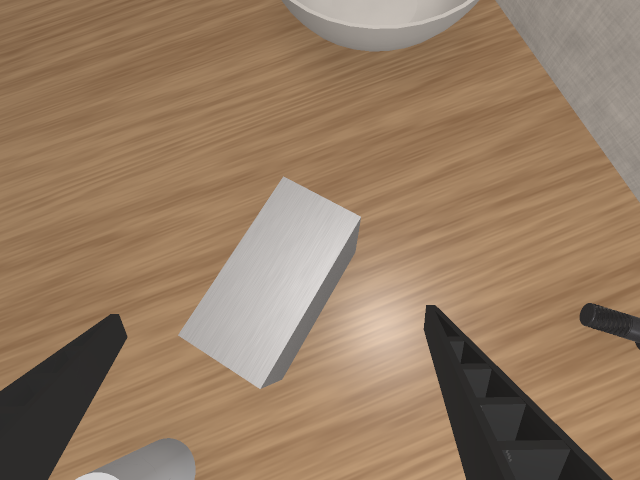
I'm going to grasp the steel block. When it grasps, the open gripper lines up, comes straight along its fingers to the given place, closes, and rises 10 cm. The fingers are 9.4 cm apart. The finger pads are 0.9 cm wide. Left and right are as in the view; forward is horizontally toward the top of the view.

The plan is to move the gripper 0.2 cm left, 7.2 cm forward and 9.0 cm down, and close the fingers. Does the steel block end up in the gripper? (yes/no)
no
